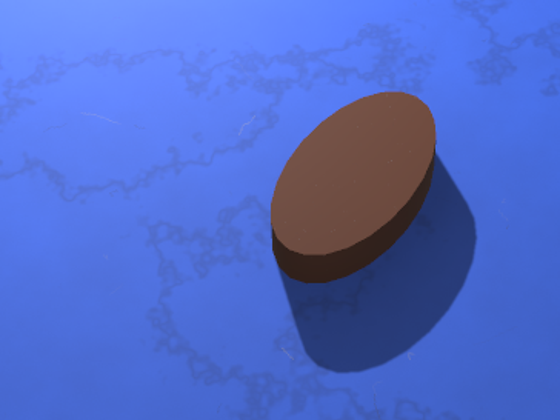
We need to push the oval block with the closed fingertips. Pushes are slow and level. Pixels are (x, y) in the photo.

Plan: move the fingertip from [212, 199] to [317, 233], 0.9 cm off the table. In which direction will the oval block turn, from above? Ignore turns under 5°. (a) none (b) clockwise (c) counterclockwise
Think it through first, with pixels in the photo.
In the photo, it goes mostly right.
The center of mass is at [354, 184]. Projected to the push's height, it's at [354, 189].
The push's line passes below the center of mass.
Pushing right, below the center of mass, turns it counterclockwise.
Answer: c
